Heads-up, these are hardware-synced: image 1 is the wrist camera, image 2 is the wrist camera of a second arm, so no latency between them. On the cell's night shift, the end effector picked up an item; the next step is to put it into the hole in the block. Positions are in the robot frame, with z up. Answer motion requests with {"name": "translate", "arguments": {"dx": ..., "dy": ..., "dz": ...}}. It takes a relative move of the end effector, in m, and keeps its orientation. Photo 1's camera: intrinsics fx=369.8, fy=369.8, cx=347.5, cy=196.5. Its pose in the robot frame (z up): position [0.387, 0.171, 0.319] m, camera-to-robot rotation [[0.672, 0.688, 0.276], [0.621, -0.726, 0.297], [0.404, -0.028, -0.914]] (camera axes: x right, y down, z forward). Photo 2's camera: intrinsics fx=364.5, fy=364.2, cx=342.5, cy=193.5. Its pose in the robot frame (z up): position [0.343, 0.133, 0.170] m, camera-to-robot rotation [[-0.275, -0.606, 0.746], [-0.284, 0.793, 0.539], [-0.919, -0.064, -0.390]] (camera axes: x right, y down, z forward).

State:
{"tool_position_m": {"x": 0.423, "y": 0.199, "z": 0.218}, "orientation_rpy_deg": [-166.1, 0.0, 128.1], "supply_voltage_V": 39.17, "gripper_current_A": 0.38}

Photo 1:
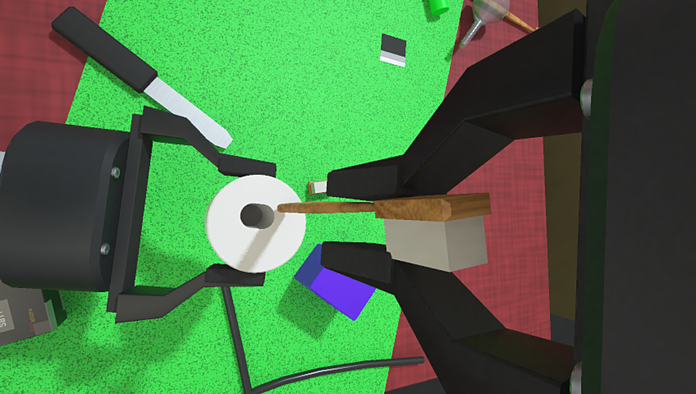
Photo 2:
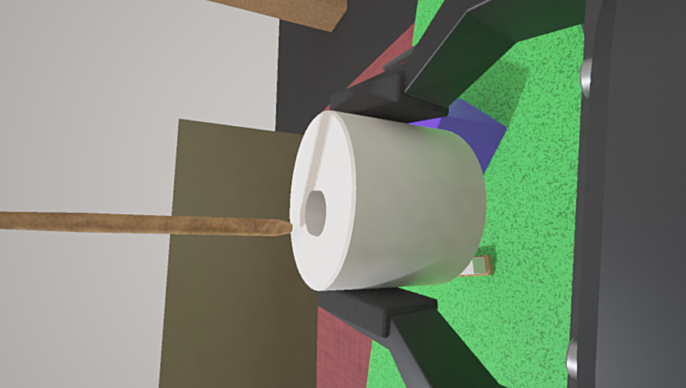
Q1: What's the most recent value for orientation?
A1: [-166.1, 0.0, 128.1]
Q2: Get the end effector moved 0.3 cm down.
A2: {"name": "translate", "arguments": {"dx": 0.000, "dy": 0.000, "dz": -0.003}}
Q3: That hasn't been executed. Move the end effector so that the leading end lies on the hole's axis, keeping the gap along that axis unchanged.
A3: {"name": "translate", "arguments": {"dx": -0.006, "dy": -0.011, "dz": 0.000}}
